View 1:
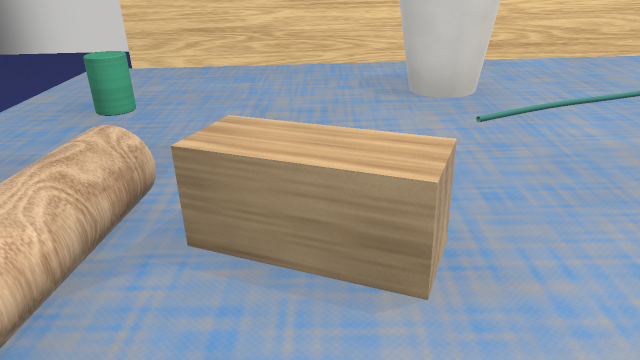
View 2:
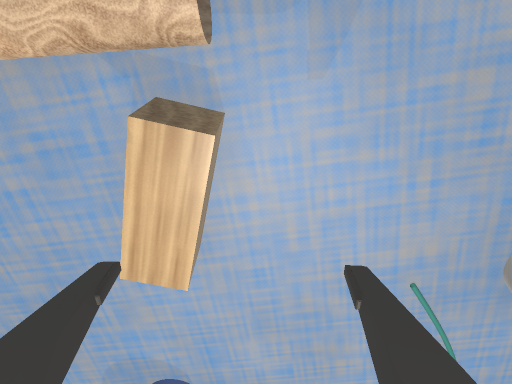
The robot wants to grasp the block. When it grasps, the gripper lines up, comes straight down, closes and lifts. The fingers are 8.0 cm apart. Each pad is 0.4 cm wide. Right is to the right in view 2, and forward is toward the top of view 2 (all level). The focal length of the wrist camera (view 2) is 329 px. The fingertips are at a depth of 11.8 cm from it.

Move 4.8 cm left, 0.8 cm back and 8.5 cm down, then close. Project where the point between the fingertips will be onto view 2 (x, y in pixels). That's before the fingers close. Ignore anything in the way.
[164, 182]

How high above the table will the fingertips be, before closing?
1.3 cm

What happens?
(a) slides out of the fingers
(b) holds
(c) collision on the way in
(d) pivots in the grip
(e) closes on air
b
